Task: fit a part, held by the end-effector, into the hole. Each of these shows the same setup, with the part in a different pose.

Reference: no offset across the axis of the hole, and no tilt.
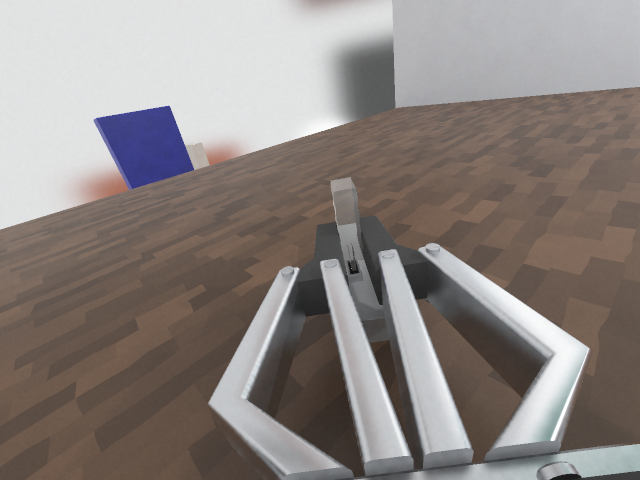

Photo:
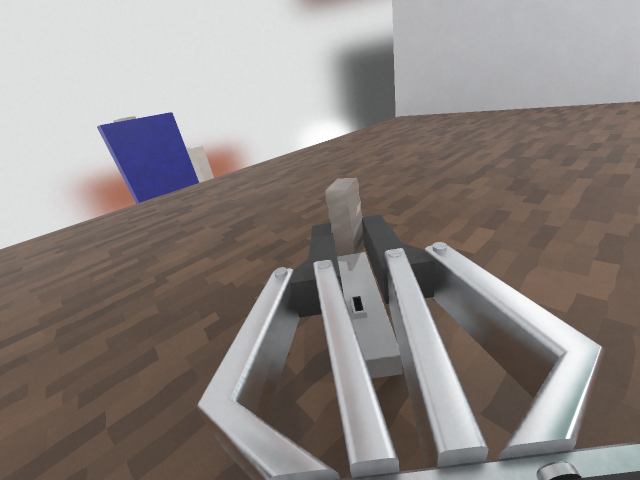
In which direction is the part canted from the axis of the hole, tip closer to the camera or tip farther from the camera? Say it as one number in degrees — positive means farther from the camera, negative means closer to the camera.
0

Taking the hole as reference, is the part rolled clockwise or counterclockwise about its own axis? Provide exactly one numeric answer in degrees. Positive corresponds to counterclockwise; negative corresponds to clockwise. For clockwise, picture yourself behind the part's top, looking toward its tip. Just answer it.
-25

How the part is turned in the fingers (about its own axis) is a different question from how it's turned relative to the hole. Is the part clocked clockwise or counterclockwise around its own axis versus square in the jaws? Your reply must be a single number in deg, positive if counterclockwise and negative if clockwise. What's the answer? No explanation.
-25

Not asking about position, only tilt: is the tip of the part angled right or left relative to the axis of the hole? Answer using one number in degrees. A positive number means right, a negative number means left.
0

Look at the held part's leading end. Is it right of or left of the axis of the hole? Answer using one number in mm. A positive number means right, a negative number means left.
0.0
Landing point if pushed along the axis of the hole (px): (358, 304)
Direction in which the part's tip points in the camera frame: [0.17, 0.87, 0.47]

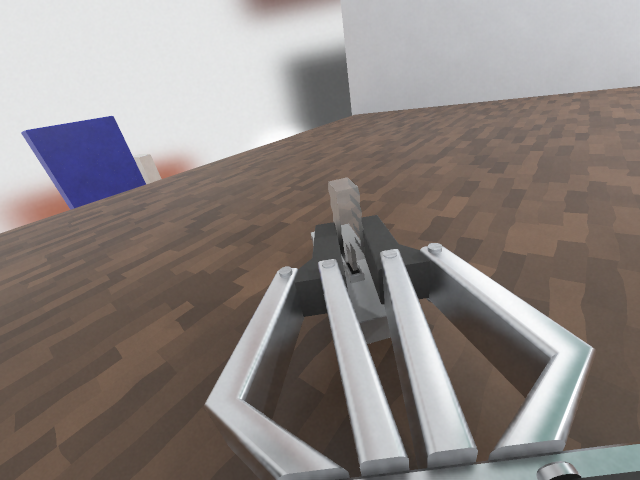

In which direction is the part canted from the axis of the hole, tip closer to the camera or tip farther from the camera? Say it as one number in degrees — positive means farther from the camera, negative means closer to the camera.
0

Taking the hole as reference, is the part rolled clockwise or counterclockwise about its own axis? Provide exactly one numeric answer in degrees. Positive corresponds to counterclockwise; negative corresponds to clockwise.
0

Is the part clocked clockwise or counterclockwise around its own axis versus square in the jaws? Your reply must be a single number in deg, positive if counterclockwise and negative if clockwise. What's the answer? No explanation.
9

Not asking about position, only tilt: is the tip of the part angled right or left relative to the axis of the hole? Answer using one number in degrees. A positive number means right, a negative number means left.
0

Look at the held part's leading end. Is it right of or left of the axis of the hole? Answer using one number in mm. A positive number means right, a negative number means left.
0.1
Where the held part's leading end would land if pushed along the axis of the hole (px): (353, 267)
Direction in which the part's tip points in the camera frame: [0.16, 0.86, 0.48]

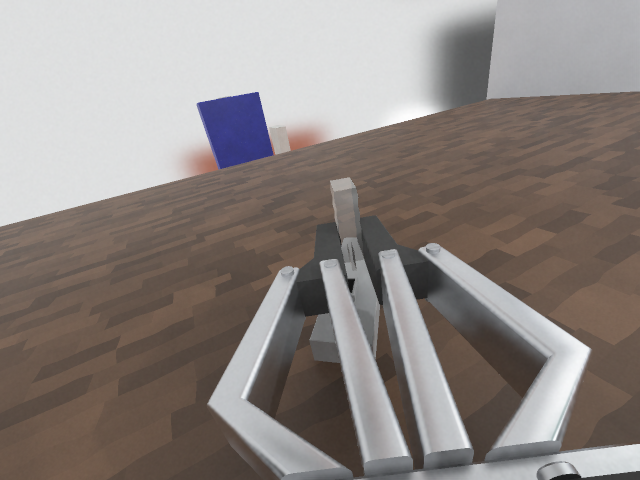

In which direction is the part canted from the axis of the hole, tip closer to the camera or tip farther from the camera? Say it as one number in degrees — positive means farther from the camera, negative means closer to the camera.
0

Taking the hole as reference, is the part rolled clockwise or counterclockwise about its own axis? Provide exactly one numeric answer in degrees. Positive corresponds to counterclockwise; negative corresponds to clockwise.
18

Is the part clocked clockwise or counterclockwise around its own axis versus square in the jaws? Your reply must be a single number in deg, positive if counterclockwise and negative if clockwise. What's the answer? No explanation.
2

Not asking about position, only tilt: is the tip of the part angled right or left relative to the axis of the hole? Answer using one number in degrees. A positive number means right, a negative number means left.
0

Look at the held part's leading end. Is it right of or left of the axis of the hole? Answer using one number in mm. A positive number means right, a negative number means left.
3.0
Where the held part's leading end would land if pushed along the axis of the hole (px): (355, 281)
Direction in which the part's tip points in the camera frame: [0.16, 0.86, 0.48]

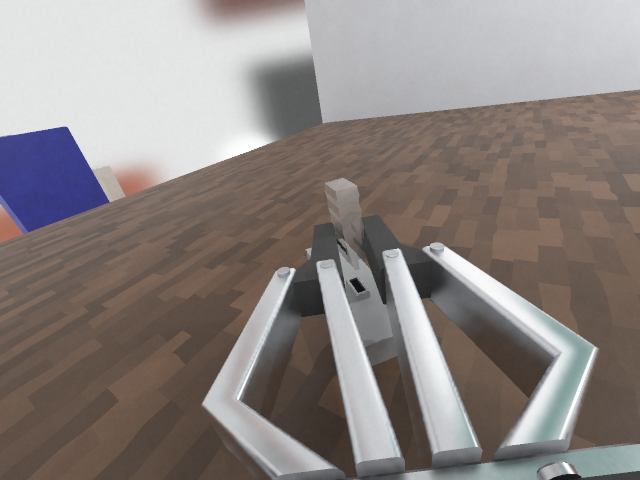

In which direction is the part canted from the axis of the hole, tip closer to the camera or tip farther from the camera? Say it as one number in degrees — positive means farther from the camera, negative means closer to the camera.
-1

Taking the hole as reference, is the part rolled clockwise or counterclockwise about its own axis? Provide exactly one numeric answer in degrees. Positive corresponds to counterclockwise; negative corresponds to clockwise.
0

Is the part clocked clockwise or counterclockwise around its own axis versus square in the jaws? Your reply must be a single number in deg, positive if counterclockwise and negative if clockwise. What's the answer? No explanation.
15

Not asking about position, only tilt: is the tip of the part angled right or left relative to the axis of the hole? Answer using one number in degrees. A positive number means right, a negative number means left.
2

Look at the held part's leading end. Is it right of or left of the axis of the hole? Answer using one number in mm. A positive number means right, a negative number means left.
-0.4
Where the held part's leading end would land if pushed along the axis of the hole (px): (356, 281)
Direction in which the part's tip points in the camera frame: [0.20, 0.86, 0.46]

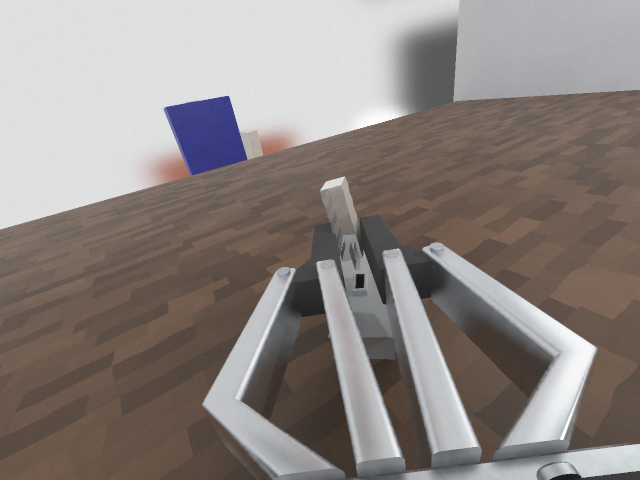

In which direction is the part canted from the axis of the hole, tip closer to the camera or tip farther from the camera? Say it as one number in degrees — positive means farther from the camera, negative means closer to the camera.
-6

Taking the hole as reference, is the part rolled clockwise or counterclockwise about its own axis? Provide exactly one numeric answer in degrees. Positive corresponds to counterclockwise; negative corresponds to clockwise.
-1

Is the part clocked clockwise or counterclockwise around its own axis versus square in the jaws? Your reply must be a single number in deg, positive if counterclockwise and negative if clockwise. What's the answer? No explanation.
-12

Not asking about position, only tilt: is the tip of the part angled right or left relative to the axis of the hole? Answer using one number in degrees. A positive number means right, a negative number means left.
9

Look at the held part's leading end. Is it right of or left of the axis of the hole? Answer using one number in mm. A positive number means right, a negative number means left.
0.0
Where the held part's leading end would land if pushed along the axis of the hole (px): (359, 280)
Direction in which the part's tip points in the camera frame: [0.31, 0.88, 0.37]

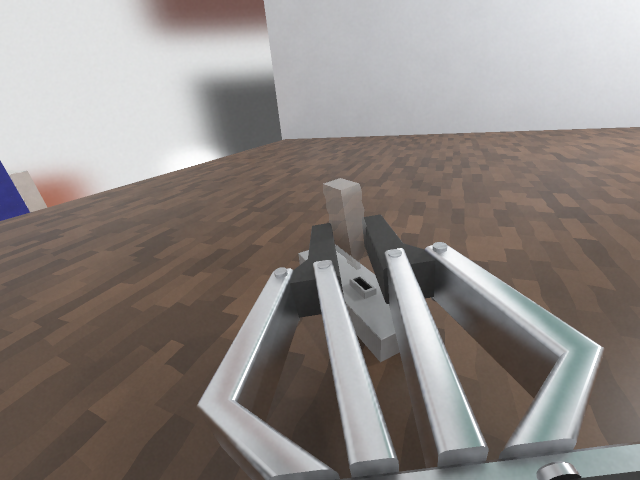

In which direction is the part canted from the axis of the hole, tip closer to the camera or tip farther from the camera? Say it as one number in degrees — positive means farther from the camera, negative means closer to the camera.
2

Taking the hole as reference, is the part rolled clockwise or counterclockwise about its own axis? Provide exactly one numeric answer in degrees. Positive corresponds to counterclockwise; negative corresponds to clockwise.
1

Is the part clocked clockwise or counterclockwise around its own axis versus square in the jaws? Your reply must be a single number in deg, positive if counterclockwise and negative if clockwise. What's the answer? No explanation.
26

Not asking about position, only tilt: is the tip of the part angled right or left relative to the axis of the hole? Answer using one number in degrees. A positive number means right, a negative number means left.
6

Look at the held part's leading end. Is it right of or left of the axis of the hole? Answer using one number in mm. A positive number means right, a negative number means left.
-4.1
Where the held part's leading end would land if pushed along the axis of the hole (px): (354, 285)
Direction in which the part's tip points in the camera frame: [0.19, 0.87, 0.46]

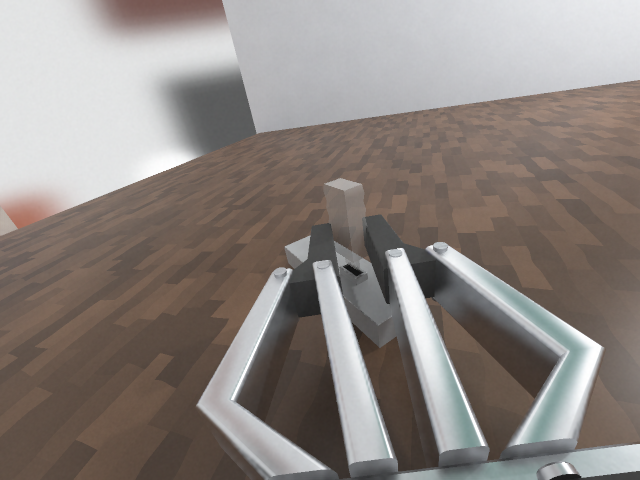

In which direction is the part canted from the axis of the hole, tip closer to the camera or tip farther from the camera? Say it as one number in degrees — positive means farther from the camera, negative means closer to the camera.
0

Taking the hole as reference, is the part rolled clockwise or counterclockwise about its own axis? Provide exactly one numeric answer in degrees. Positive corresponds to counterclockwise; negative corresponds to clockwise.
0

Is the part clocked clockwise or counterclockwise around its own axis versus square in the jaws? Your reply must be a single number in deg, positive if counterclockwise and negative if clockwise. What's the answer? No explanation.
30

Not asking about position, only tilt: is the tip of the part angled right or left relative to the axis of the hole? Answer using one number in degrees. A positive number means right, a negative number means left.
0

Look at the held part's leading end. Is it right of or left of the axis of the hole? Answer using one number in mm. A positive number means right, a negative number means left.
0.2
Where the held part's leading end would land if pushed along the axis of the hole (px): (353, 269)
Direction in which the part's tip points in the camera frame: [0.16, 0.86, 0.48]
